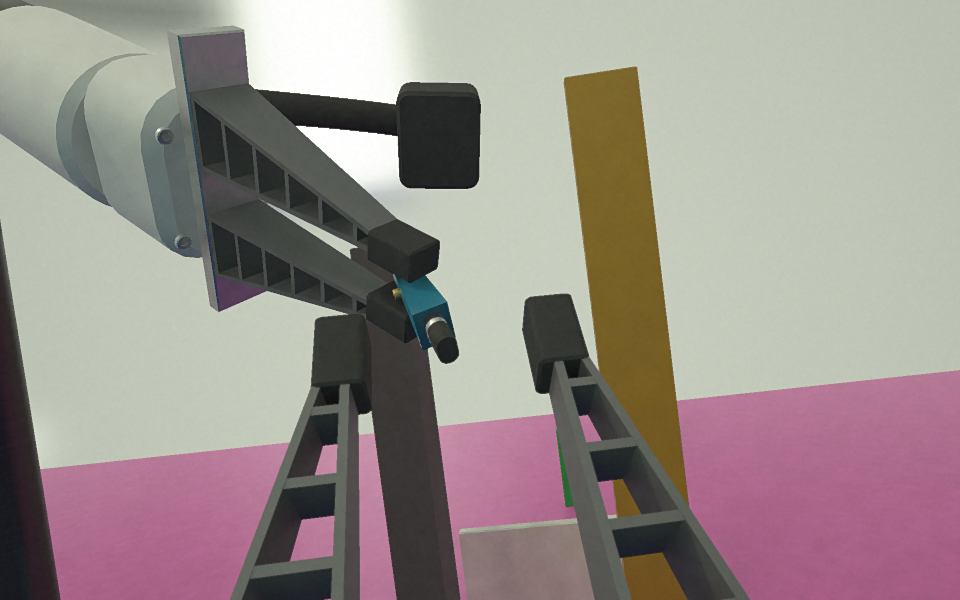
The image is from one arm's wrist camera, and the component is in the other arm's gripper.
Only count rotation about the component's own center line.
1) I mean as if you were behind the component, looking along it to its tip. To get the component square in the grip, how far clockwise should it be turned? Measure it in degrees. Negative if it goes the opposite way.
-17
